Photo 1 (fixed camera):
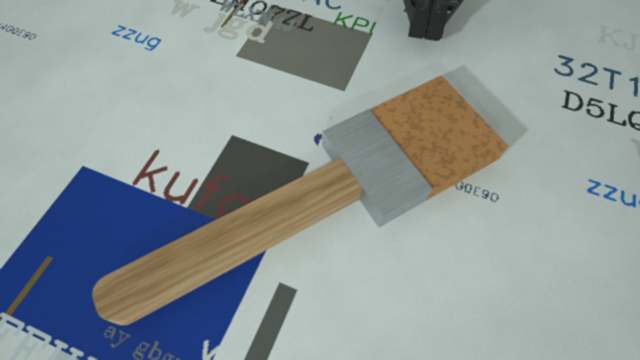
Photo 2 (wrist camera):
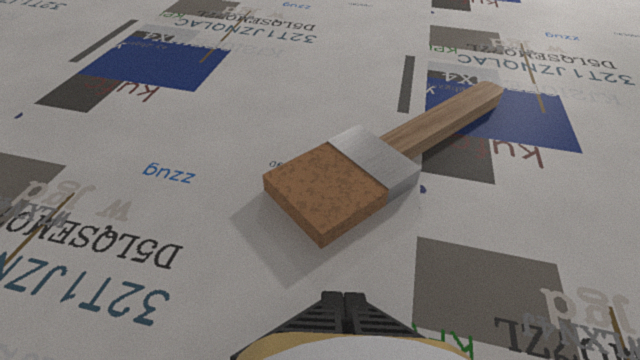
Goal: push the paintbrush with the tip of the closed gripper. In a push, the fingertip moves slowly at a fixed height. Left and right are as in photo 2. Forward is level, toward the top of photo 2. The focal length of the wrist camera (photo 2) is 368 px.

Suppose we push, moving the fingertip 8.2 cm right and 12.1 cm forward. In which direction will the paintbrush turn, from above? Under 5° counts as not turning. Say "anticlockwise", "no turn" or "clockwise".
no turn

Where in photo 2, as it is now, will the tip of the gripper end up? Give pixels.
(461, 127)

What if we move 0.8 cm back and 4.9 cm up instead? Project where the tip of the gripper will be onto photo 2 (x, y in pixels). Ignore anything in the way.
(355, 253)
